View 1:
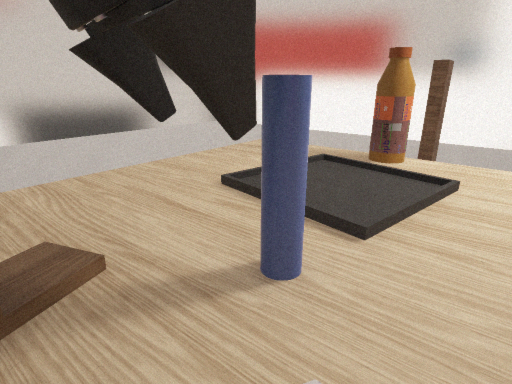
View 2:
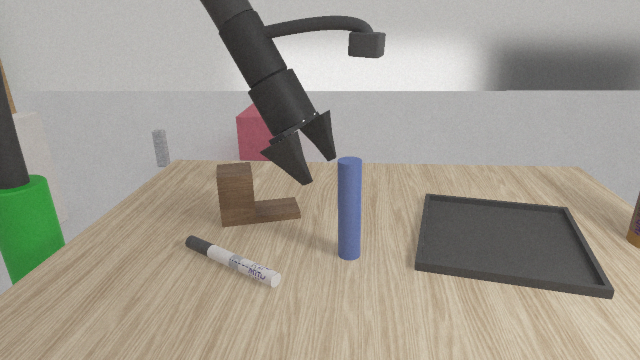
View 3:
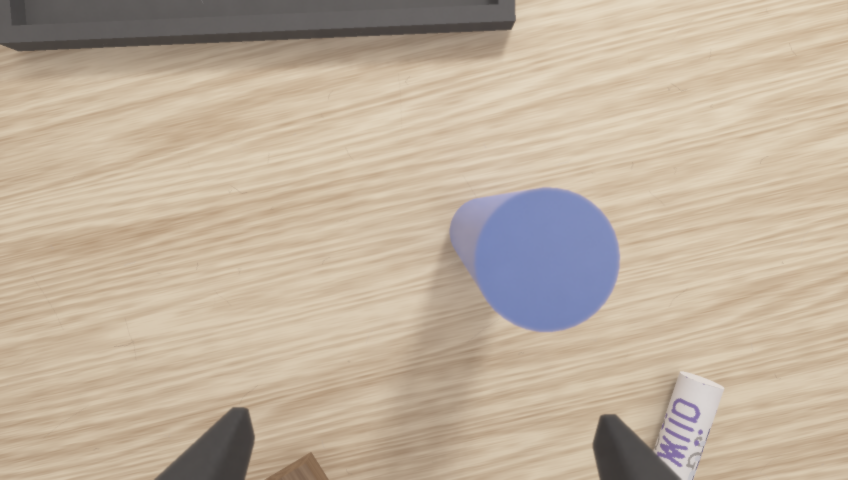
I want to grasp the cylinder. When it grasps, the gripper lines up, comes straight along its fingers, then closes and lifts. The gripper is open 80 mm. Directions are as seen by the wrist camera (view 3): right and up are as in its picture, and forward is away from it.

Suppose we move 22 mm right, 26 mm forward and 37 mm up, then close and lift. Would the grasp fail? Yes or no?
No
